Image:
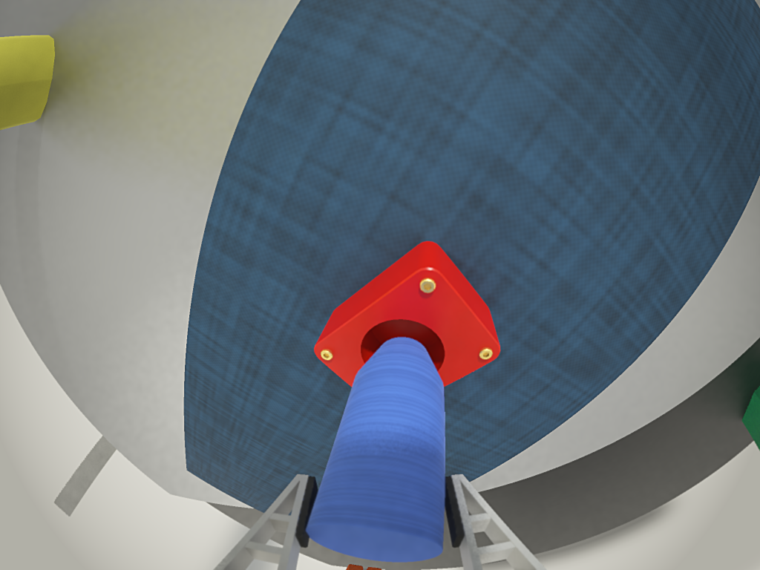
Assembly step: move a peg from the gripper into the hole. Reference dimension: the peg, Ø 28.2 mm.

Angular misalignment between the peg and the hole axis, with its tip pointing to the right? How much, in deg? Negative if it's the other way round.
-0.3
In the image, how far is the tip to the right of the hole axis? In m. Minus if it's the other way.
0.0004
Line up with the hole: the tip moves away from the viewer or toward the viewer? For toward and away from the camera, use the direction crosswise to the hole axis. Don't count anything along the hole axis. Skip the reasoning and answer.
toward
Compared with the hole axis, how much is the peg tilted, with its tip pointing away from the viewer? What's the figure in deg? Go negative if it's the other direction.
2.2
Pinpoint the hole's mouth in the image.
(402, 354)
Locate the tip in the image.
(402, 357)
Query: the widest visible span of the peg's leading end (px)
50 px
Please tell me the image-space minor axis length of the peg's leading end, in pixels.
39 px
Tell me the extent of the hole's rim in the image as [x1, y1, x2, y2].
[360, 319, 444, 384]
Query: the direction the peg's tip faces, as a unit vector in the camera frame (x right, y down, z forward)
[0.14, -0.42, 0.90]
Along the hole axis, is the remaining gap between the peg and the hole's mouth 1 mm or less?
yes
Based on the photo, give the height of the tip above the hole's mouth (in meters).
0.0005 m
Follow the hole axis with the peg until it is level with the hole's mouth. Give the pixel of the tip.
(403, 356)
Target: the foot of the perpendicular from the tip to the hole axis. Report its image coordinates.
(402, 355)
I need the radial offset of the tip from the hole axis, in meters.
0.0012 m
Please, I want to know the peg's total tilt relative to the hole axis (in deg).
2.2°
